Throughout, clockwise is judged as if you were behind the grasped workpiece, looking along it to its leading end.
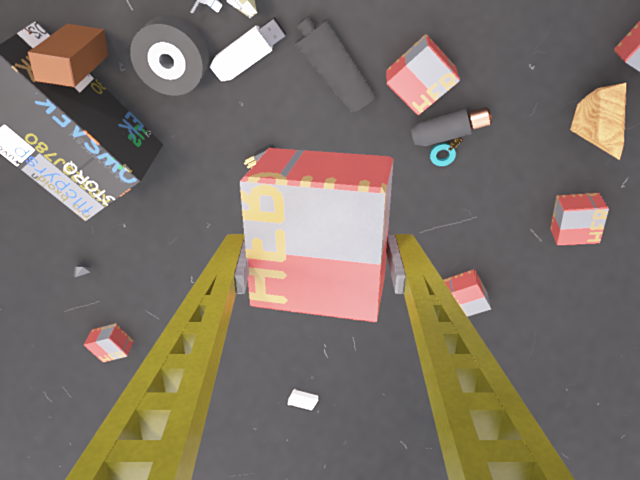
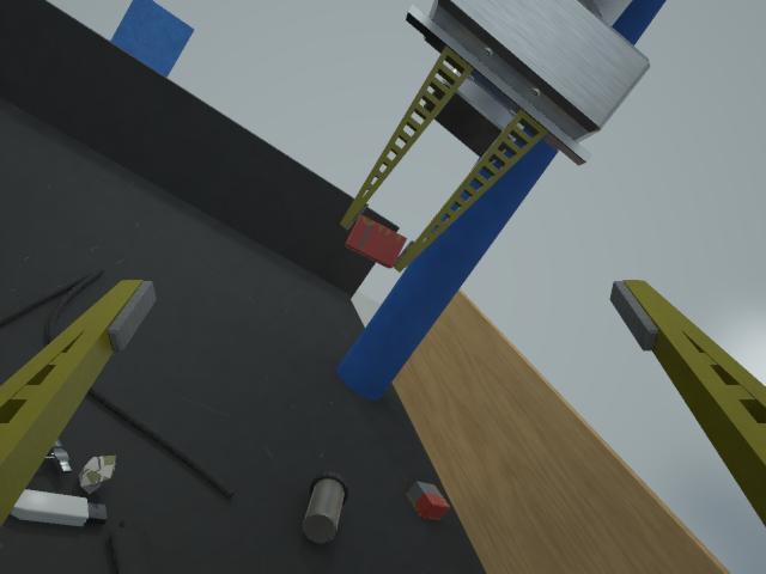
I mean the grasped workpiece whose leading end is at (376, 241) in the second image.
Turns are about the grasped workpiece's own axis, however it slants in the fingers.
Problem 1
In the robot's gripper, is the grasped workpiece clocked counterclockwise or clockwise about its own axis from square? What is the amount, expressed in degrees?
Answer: 12° clockwise
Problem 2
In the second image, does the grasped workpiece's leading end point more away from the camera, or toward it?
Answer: Toward
